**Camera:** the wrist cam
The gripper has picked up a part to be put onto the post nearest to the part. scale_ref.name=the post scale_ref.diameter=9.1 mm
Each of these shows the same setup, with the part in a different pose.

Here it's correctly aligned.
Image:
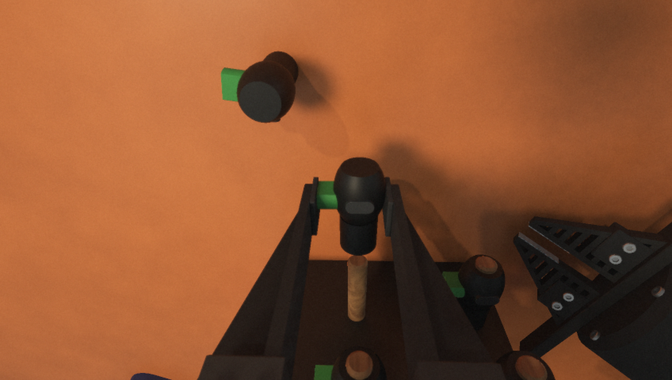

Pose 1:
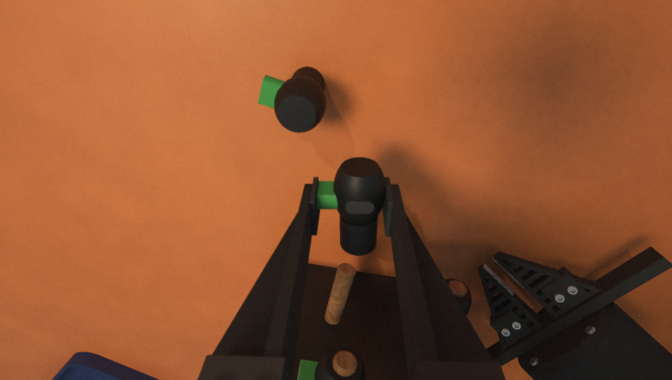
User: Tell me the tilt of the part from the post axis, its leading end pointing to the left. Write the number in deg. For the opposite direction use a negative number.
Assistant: -11
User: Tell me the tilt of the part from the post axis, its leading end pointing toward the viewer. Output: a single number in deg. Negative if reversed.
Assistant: -4
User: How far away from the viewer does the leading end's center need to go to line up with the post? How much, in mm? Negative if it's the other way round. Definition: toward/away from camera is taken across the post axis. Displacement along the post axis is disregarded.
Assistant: 7.0
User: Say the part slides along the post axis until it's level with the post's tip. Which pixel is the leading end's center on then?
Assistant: (346, 279)

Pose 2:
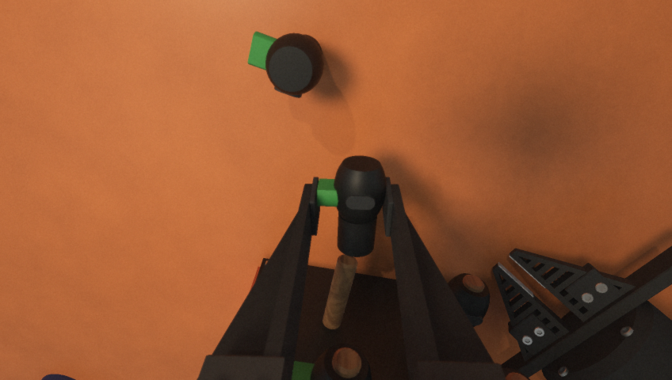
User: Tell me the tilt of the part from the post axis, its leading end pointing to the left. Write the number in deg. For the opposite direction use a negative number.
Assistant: -9
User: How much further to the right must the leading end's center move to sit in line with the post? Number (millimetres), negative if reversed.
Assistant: -1.5
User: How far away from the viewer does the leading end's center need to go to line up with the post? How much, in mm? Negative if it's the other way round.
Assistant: -1.8
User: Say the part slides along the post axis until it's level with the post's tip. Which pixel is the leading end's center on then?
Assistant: (352, 258)

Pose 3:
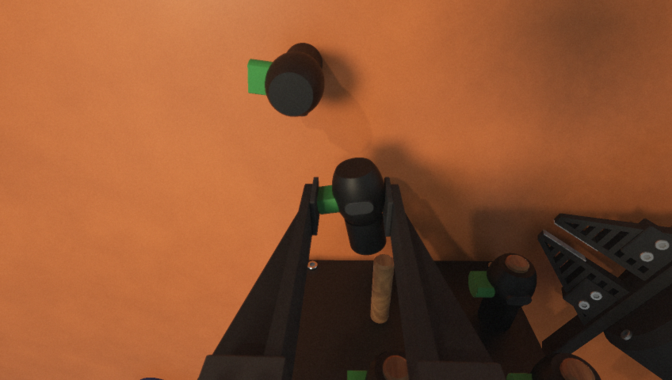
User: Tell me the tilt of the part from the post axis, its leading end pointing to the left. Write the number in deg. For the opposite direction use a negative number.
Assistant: -9
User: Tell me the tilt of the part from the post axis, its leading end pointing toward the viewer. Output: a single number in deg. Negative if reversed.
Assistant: -2
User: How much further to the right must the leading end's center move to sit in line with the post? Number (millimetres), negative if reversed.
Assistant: 7.5
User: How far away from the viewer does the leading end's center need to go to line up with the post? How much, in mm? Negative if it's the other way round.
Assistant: -2.9
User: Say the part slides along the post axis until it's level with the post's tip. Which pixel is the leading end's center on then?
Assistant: (367, 253)

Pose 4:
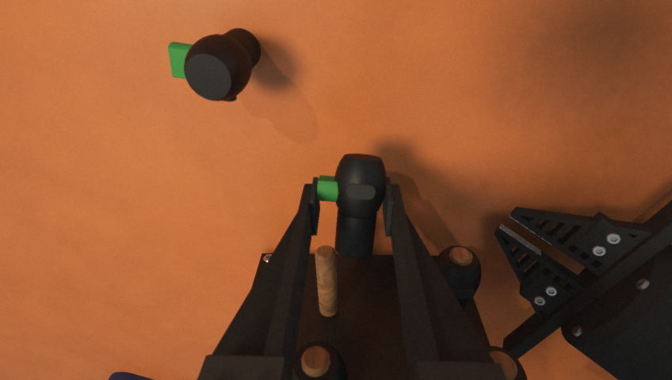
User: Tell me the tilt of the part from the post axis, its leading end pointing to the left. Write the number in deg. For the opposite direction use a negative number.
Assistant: 6
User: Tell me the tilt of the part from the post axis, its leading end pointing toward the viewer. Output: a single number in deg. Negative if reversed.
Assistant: 20
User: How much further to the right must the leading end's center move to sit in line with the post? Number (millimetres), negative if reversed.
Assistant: -11.9
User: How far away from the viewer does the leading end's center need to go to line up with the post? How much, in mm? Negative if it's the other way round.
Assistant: 3.8
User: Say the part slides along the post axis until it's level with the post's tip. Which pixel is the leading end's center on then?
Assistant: (353, 257)

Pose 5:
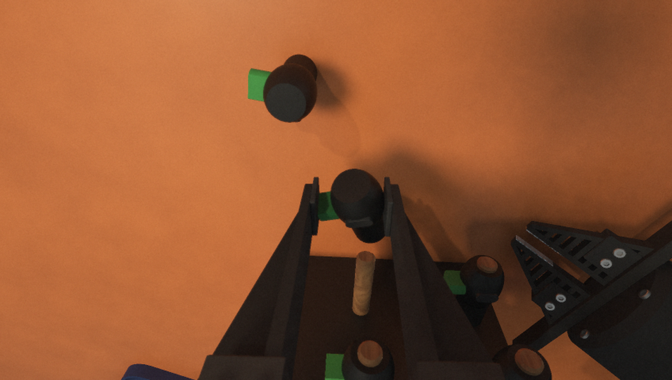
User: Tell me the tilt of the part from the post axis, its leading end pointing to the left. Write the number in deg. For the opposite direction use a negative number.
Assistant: -13
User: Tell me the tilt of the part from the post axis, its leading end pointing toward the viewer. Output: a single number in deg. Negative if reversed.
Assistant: -27
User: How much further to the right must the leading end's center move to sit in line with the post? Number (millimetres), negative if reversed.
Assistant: -0.8
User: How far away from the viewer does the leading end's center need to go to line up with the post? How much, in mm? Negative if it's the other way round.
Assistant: -3.4
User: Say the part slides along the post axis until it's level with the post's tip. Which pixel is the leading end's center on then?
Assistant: (368, 251)

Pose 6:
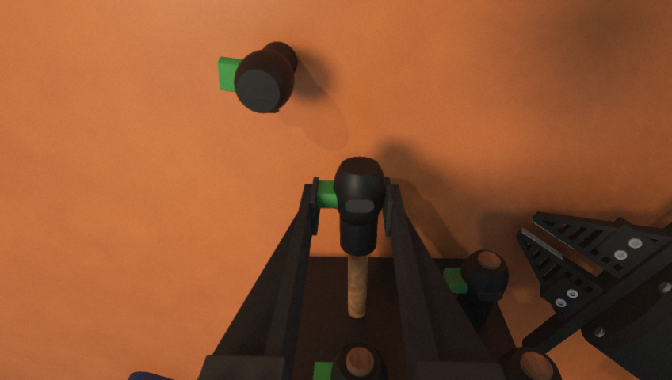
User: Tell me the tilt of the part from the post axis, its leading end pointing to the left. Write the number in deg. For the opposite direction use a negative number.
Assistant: 0
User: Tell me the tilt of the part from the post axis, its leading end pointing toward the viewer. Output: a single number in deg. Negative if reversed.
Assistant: 2
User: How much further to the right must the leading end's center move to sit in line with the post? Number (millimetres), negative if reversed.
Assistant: 0.1
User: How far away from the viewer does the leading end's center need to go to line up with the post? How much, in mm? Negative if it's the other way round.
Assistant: 0.0
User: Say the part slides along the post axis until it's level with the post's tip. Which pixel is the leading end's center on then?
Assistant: (357, 255)

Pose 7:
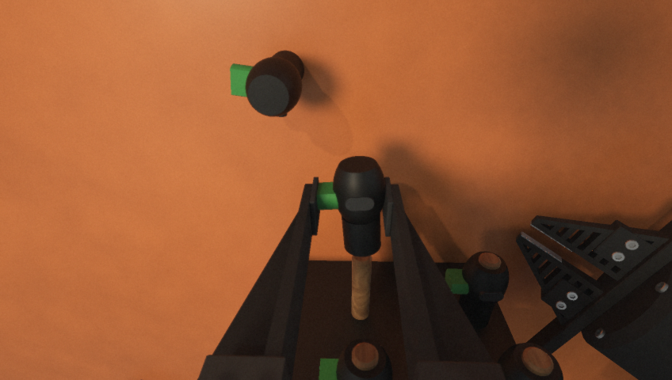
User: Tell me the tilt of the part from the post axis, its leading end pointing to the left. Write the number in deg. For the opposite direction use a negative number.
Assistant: -4
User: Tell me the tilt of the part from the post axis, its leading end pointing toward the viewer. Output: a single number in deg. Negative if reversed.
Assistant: 2
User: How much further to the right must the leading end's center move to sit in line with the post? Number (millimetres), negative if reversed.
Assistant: -0.1
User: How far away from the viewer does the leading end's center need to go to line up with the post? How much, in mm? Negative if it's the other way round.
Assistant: 3.9
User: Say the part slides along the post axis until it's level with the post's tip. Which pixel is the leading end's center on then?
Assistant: (362, 262)
